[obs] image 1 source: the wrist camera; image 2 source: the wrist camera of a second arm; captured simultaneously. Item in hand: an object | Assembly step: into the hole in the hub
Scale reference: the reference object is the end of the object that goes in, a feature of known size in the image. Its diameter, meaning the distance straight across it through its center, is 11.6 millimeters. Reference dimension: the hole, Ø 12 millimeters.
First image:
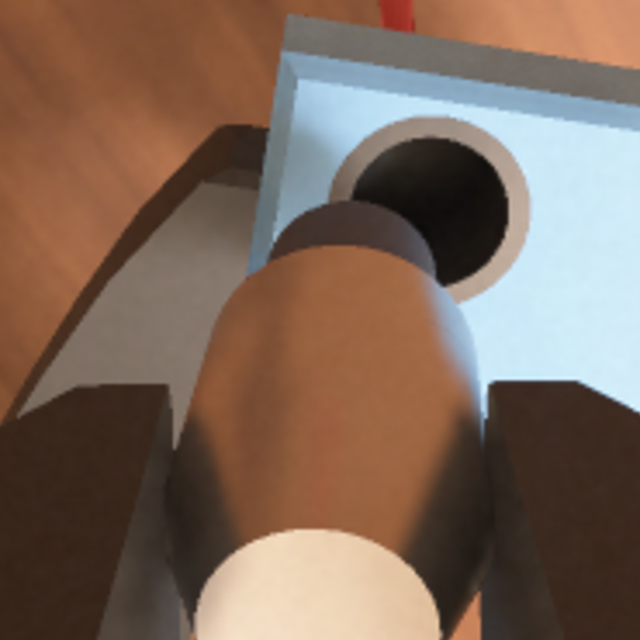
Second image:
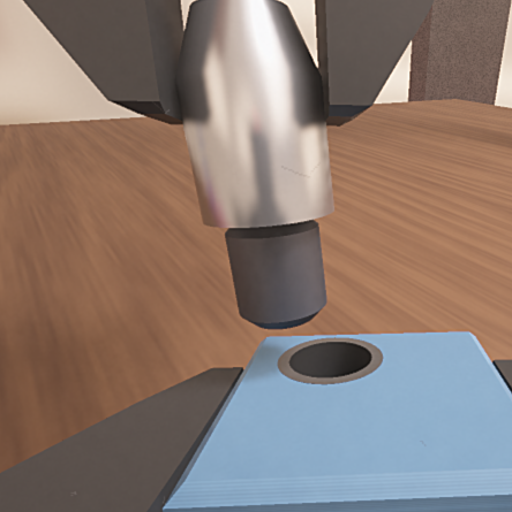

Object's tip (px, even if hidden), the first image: [351, 269]
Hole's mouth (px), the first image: [428, 214]
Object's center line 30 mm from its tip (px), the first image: [326, 539]
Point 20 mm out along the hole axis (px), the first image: [455, 327]
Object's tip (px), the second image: [285, 316]
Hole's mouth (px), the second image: [331, 358]
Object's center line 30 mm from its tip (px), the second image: [250, 74]
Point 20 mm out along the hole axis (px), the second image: [324, 221]
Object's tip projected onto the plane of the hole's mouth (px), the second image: [289, 366]
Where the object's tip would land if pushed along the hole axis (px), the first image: [349, 231]
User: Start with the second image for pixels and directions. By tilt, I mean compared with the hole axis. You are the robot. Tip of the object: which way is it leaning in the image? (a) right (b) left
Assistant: a
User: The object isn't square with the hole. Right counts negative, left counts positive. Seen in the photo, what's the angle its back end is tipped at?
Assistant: 3°
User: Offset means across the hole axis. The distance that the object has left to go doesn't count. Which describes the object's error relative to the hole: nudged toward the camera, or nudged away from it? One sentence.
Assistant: It's nudged toward the camera.
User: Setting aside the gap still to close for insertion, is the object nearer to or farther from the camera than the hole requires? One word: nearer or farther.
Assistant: nearer
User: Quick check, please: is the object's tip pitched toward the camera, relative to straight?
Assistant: No
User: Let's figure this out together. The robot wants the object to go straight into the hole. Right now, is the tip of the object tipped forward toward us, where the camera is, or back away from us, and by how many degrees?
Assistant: Back away from us, 3 degrees.
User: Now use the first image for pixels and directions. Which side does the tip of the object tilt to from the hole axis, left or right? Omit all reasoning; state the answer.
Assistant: Right
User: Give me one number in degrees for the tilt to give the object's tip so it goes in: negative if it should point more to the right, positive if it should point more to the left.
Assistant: +4°
